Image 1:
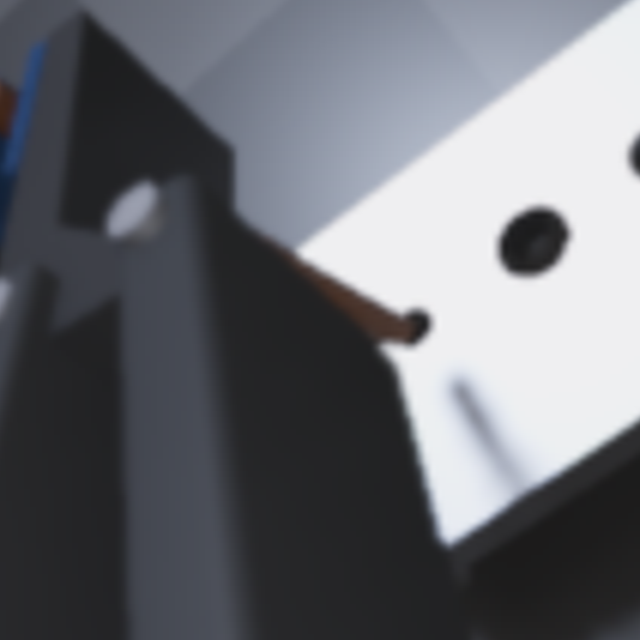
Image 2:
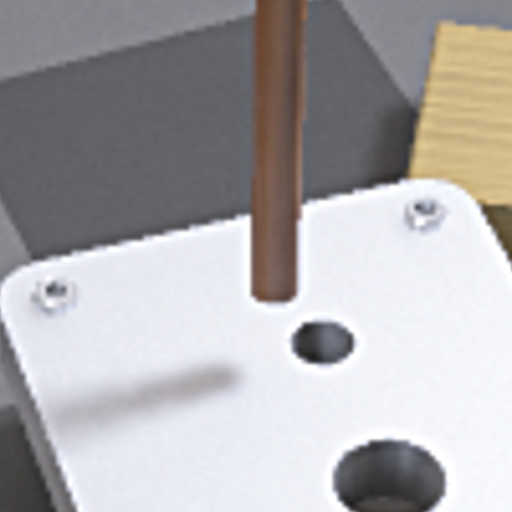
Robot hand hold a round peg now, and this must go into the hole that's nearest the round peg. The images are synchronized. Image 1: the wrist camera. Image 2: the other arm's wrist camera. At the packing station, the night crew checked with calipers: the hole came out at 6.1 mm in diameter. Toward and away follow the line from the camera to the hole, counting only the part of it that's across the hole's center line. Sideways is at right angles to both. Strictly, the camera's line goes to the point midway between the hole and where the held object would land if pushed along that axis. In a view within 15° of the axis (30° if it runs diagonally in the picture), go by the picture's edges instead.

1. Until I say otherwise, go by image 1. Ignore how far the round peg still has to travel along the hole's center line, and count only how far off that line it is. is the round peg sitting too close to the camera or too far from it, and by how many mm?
too close to the camera, 4.7 mm
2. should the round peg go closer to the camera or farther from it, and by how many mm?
farther from the camera, 4.7 mm
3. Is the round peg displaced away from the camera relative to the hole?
No
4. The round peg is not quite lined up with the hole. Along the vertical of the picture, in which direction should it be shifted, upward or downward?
Upward
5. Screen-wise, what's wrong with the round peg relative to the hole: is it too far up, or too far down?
It's too far down on the screen.
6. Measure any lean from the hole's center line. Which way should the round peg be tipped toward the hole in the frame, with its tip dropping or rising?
dropping
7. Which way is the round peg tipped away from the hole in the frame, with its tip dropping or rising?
rising
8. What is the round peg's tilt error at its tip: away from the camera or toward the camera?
The tip is off by 4° toward the camera.
